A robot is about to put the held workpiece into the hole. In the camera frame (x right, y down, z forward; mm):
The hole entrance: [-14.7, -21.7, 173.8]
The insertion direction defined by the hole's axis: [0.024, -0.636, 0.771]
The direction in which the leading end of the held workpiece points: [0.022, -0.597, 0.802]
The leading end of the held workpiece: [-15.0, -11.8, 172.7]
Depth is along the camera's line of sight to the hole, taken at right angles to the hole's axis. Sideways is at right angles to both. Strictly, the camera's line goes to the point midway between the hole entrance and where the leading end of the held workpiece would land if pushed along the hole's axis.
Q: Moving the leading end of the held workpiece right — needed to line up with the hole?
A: no
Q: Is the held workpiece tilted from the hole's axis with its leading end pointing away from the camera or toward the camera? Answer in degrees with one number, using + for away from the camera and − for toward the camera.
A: 2.8
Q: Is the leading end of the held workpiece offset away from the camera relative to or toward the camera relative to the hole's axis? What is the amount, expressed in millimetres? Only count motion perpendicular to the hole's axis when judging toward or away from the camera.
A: away, 6.8 mm
